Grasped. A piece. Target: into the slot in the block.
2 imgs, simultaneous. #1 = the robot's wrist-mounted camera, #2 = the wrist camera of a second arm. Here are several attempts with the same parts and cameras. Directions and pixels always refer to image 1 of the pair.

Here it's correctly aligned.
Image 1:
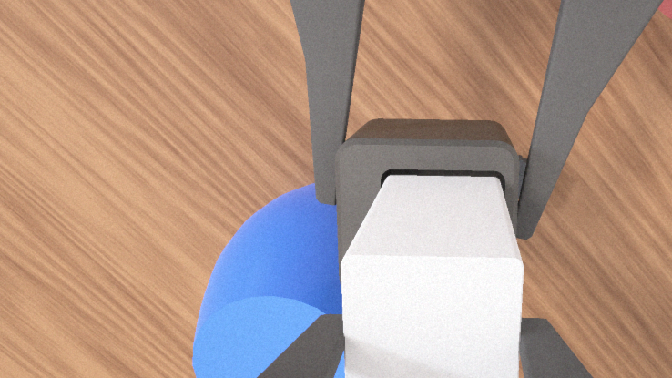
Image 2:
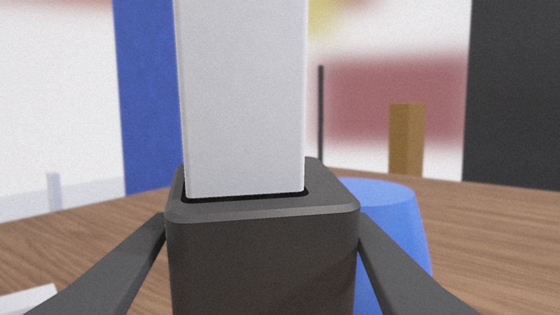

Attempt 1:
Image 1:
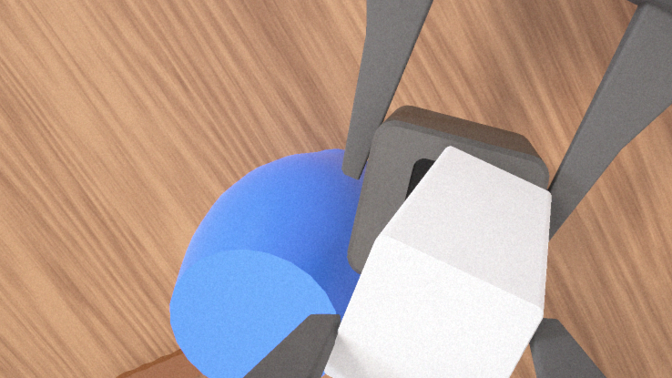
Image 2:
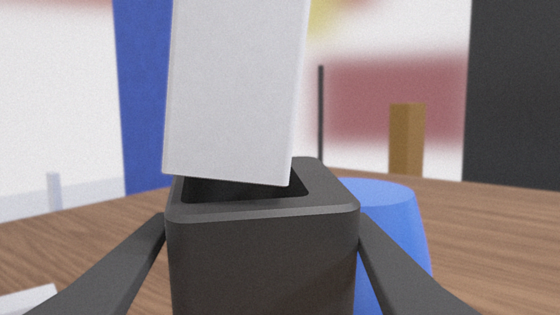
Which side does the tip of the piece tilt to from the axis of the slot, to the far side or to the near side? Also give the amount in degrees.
near side, 4°

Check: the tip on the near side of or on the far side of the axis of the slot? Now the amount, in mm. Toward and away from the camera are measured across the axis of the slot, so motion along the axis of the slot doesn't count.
near side, 4 mm

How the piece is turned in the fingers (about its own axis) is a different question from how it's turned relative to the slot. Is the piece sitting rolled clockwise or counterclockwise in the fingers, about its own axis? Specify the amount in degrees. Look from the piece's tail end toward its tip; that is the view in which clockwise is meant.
clockwise, 22°

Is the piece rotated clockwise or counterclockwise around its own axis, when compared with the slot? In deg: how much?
clockwise, 9°
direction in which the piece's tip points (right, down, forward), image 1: [0.17, -0.33, 0.93]
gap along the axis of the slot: 5 mm

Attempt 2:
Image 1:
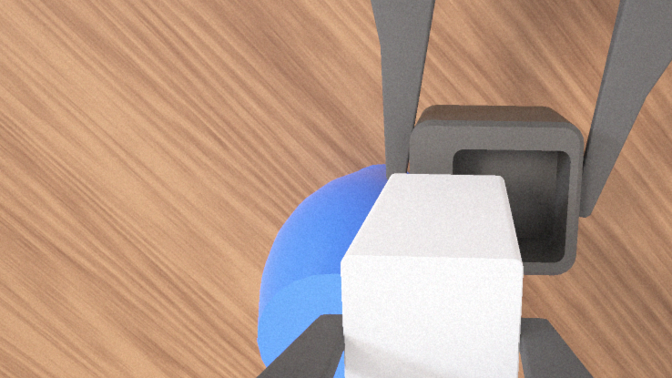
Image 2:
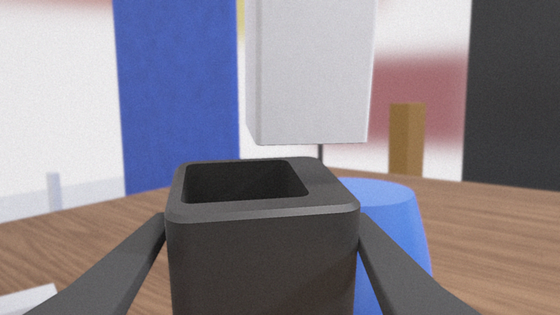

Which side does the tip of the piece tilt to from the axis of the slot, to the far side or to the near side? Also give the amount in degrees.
0°

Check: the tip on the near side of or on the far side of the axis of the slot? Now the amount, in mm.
far side, 1 mm

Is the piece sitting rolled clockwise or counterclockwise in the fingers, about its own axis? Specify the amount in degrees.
0°

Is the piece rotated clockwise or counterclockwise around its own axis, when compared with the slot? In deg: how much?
0°
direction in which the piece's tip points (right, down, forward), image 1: [0.03, -0.28, 0.96]
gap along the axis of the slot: 14 mm

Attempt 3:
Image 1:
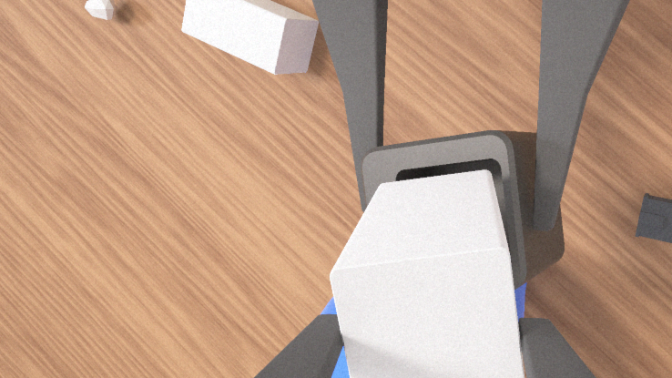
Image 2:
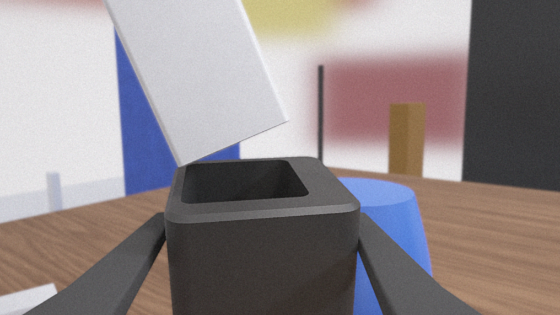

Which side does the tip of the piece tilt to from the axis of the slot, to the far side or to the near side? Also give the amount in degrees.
far side, 19°

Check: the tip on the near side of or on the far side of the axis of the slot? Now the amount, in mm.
near side, 1 mm

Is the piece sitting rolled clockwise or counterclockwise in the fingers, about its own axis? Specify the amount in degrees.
counterclockwise, 9°

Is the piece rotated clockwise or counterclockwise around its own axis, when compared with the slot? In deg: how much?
clockwise, 1°
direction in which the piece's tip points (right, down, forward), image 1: [0.01, -0.27, 0.96]
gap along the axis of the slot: 12 mm

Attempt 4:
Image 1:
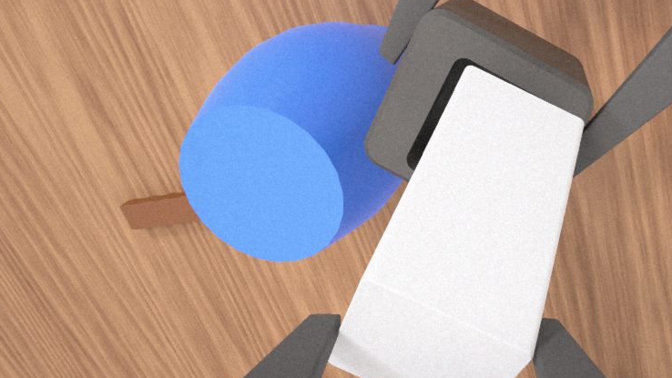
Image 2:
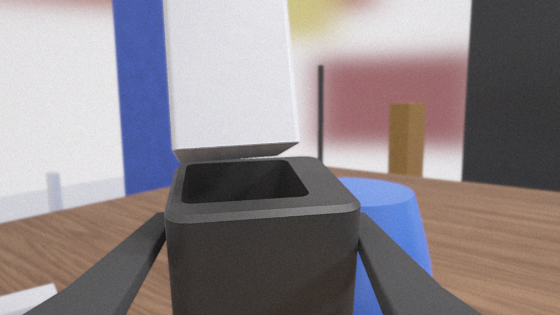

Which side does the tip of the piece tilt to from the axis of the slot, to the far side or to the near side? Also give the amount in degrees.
near side, 22°

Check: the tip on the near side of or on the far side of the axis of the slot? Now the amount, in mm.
near side, 5 mm

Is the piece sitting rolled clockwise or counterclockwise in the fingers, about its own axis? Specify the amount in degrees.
clockwise, 20°

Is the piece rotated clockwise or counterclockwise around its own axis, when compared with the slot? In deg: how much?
counterclockwise, 2°
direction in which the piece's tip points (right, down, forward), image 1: [0.27, -0.68, 0.68]
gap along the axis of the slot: 10 mm

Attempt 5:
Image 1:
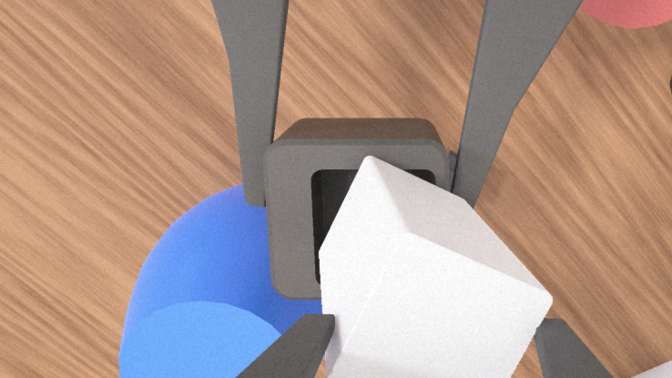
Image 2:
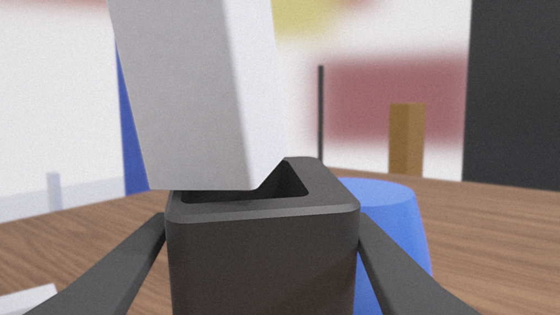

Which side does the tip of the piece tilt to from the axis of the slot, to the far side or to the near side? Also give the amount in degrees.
0°

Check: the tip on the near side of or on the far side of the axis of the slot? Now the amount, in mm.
near side, 2 mm

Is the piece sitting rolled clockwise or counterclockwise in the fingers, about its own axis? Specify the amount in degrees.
clockwise, 27°

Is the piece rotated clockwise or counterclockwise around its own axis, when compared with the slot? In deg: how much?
clockwise, 27°
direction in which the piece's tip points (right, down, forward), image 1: [-0.21, -0.29, 0.93]
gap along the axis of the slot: 4 mm
